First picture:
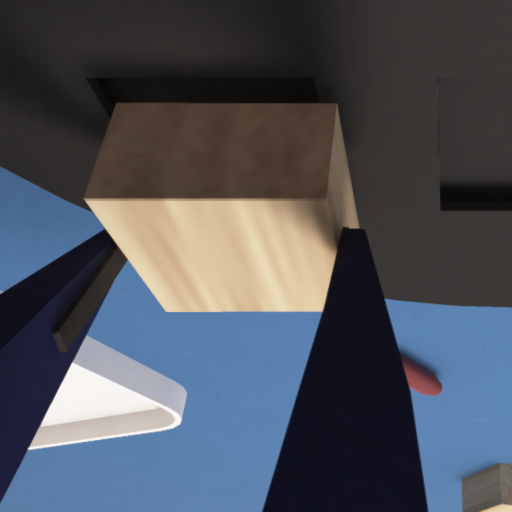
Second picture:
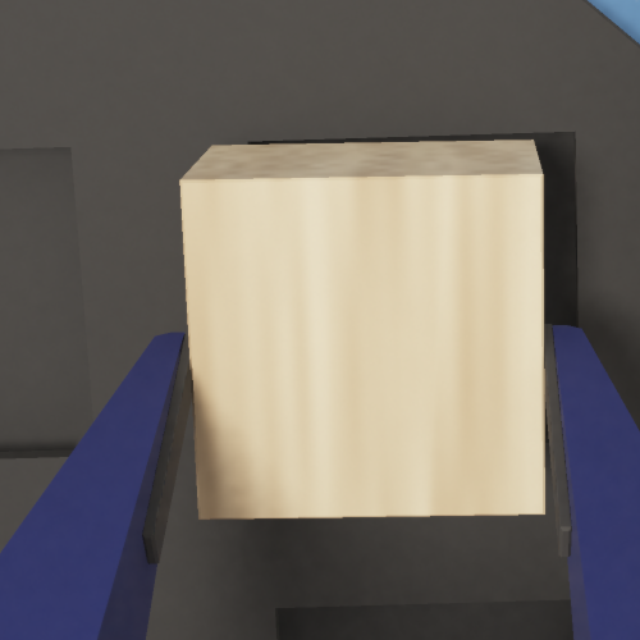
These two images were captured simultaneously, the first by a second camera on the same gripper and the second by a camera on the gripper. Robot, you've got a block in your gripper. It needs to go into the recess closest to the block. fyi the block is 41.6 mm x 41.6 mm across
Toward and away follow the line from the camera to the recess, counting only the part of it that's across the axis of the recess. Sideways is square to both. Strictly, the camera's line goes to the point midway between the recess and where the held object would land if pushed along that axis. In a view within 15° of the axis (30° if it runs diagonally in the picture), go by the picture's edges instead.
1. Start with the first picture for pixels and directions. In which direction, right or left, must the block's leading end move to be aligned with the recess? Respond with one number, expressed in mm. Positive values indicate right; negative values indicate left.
-5.2
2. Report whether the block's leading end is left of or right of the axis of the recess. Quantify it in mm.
Right, 5.2 mm
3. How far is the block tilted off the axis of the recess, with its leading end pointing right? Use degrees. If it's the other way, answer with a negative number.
0
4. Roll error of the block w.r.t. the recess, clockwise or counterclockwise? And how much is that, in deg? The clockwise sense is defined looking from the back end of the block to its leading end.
Clockwise, 1 degree
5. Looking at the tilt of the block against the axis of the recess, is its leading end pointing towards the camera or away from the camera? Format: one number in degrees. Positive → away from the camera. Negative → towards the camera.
0
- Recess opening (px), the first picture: (230, 152)
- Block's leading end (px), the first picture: (252, 171)
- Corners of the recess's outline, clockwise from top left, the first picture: (85, 77), (313, 77), (344, 211), (165, 211)
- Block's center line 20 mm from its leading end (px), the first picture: (238, 249)
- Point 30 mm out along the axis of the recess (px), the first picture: (204, 271)
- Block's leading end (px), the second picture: (377, 296)
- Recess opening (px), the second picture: (417, 294)
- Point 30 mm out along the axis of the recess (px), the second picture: (411, 365)
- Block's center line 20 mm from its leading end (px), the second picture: (368, 343)
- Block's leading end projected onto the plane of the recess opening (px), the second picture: (378, 288)
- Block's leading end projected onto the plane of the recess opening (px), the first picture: (255, 155)
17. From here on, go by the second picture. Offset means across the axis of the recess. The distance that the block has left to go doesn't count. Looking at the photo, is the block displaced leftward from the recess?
Yes
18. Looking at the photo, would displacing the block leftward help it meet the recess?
No
